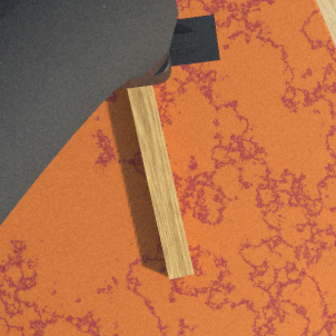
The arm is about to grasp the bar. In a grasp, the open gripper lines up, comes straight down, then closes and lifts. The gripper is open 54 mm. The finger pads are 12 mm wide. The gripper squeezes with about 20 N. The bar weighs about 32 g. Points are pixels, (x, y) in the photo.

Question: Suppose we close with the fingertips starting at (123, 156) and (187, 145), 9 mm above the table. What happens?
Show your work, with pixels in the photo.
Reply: Way in: clear.
The fingers overlap it by 6 mm from their tips.
Width at the pads: 20 mm
Once gripped, the pads press on it head-on.
Weight: about 32 g
Center of mass: (158, 172), 18 mm horizontally from the middle of where it's gripped
The pads can hold that.
Answer: It's held firmly, and lifts cleanly.
